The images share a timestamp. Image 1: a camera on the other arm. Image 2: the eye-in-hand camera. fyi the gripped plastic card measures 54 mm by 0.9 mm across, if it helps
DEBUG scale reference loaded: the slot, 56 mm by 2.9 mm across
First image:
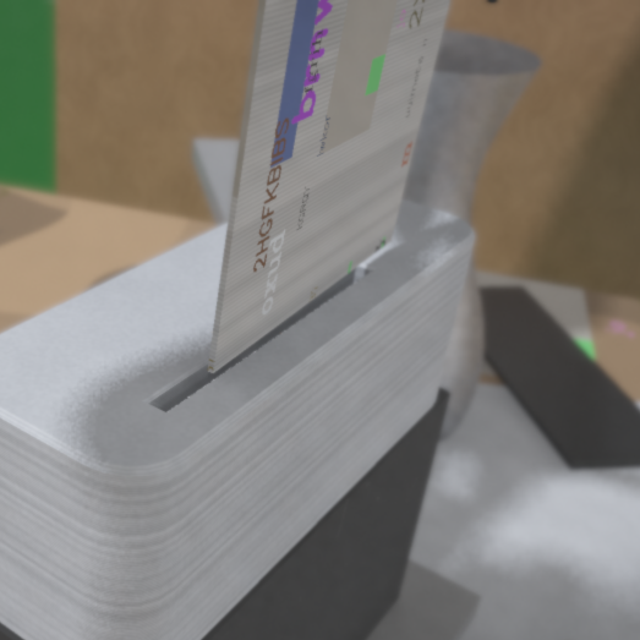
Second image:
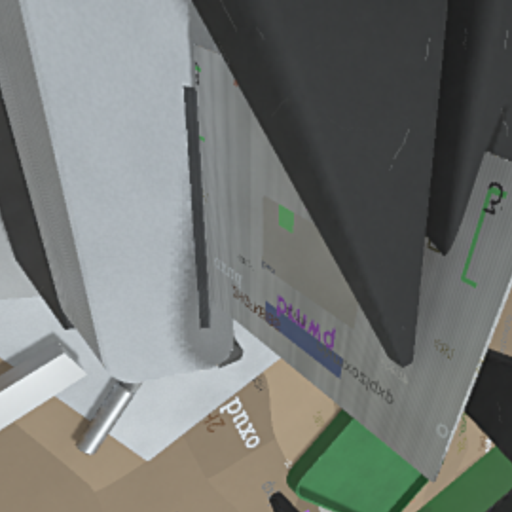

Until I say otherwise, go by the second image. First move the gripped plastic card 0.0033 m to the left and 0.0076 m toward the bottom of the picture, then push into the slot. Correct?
No. Tilt the gripped plastic card's rear end 3° to the left and 2° toward the top of the picture, pivoting on its tip. Then make that move, and push it straight in.
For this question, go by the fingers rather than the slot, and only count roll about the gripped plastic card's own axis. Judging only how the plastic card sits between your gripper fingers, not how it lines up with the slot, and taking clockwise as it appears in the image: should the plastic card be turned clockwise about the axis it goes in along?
No
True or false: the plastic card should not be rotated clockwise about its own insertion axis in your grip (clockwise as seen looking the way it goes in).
True
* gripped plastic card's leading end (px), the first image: [311, 298]
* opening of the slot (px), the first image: [275, 325]
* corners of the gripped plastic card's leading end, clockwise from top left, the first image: [213, 367], [382, 243], [387, 244], [218, 370]
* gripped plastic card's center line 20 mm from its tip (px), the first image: [336, 176]
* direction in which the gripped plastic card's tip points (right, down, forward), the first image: [-0.10, 0.83, 0.55]
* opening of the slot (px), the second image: [199, 226]
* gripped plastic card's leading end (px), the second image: [204, 192]
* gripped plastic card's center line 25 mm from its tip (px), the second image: [263, 229]
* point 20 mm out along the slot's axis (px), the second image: [238, 255]
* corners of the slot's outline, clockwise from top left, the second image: [184, 85], [197, 88], [210, 328], [201, 329]
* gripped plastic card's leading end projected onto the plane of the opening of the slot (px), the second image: [201, 190]
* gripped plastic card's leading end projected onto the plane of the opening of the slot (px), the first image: [309, 307]
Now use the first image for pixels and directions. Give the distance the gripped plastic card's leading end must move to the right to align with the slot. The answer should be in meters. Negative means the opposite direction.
-0.0047
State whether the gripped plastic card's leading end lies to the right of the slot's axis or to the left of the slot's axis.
right
